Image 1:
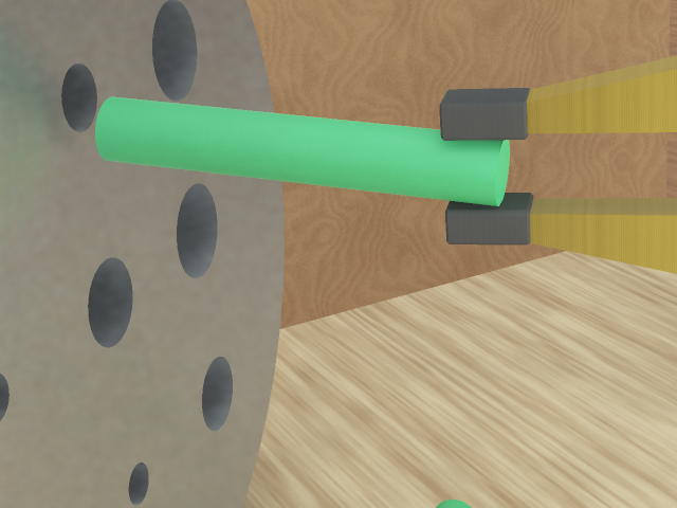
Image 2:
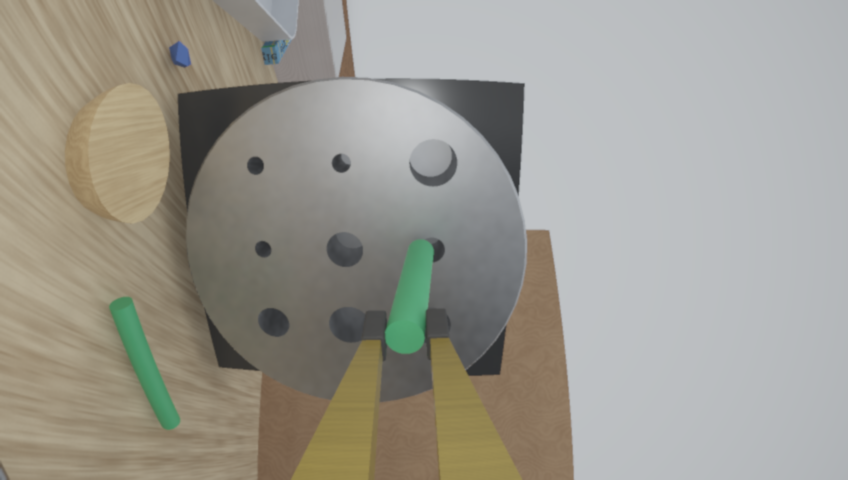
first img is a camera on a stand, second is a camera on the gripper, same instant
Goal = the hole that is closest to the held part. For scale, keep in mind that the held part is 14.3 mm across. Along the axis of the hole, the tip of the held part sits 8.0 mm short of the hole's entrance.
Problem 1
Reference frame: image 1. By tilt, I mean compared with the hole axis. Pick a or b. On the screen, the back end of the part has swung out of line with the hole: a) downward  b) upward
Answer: a
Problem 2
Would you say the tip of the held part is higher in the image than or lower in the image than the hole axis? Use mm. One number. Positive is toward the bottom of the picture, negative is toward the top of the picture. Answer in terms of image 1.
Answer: 6.9
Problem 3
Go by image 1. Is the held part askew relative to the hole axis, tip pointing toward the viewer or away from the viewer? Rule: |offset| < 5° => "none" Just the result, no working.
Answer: none
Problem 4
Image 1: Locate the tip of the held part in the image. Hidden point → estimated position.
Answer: (110,128)
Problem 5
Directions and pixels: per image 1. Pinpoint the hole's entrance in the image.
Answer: (79,97)
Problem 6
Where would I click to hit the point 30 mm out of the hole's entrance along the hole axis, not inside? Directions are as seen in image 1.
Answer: (200,98)
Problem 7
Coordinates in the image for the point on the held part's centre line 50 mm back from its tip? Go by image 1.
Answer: (322,151)
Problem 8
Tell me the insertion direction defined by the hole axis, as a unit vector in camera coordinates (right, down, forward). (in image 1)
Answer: [-0.95, -0.04, 0.32]
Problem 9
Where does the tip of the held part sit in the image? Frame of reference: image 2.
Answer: (420,251)
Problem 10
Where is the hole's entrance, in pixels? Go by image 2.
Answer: (431,250)
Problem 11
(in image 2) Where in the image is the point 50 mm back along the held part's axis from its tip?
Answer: (413,290)
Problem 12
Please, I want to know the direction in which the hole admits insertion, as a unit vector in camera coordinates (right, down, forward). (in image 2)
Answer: [-0.03, -0.32, 0.95]
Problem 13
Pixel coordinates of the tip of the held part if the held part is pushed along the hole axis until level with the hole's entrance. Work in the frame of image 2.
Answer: (420,246)
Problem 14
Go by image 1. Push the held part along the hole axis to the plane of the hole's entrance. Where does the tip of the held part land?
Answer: (79,128)
